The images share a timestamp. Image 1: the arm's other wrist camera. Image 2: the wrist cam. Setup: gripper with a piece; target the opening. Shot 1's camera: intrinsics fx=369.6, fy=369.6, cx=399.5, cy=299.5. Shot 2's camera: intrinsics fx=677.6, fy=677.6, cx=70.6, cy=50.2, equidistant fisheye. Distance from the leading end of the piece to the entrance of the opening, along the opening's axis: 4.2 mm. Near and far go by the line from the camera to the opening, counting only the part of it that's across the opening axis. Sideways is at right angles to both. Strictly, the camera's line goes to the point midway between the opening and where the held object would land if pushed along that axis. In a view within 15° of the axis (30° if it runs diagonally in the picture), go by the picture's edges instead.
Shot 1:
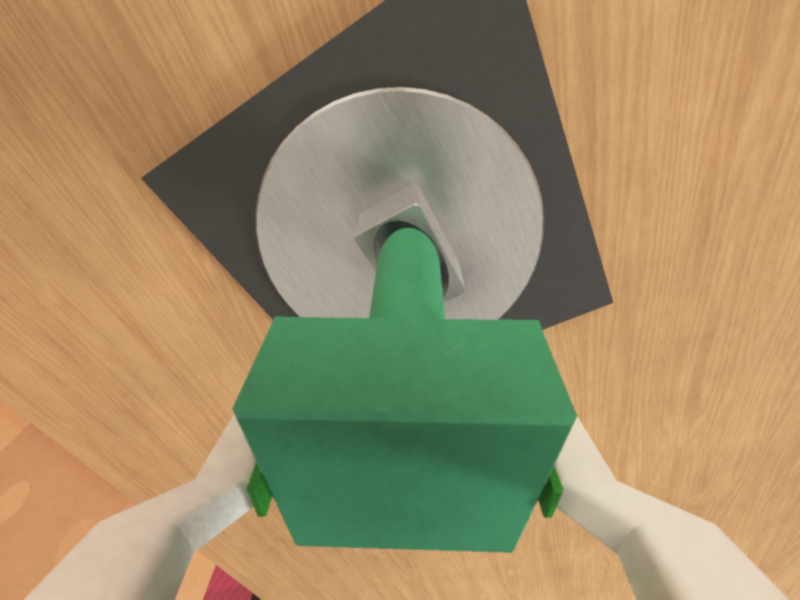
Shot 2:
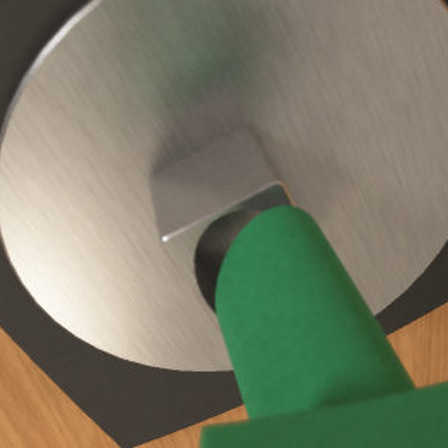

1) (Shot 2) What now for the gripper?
Tilt the piece's back end 2° left and 3° away from the camera, pivoting on its tip. Twist it 29° counterclockwise, as seen from its back end. Shift the piece 2 mm left and 1 mm away from the camera. Then slide it straight in.
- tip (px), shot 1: (408, 275)
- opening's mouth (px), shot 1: (412, 266)
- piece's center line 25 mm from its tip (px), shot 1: (407, 319)
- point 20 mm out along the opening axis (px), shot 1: (412, 295)
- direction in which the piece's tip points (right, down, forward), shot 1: [0.03, -0.61, 0.79]
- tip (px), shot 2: (271, 285)
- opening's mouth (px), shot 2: (258, 278)
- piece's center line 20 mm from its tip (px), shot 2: (300, 350)
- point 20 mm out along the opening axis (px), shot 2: (283, 346)
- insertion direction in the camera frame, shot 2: [-0.01, -0.37, 0.93]
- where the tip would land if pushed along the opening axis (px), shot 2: (266, 272)
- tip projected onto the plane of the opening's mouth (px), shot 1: (408, 269)
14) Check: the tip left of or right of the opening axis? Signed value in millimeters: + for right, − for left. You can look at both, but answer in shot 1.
-2
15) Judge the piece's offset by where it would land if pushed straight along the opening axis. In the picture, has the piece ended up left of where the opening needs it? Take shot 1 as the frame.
Yes
